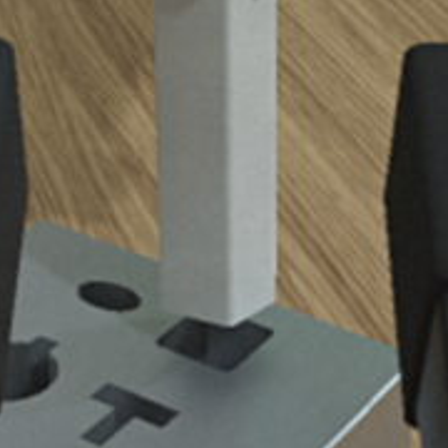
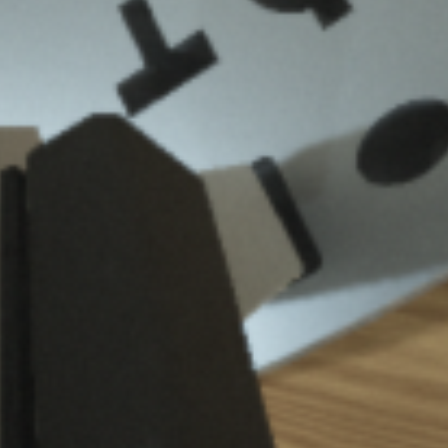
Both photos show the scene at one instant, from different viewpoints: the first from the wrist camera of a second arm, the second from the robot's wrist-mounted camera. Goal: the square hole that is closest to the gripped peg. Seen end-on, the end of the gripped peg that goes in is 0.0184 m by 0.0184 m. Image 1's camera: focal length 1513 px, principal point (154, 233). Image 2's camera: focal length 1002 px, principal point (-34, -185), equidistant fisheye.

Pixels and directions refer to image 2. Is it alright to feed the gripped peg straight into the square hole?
Not yet. Swing the gripped peg's tail end 5° up in the image and 10° away from the camera, pivoting on its tip. Shift the gripped peg 0.6 mm up in the image. Then slide it straight in.
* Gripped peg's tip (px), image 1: (218, 304)
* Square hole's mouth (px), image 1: (215, 337)
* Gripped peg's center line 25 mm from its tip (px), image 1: (217, 192)
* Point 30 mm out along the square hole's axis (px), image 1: (217, 215)
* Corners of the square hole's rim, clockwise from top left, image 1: (151, 343), (202, 303), (277, 331), (228, 374)
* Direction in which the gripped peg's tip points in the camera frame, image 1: [0.02, 0.95, 0.33]
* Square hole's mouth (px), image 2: (243, 239)
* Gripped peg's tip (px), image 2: (220, 245)
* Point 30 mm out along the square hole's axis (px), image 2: (147, 248)
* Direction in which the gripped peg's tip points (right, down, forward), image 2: [0.48, 0.28, 0.83]
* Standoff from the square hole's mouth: 8.3 mm
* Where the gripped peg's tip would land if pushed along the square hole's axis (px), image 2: (243, 242)
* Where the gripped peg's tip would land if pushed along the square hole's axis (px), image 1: (217, 336)
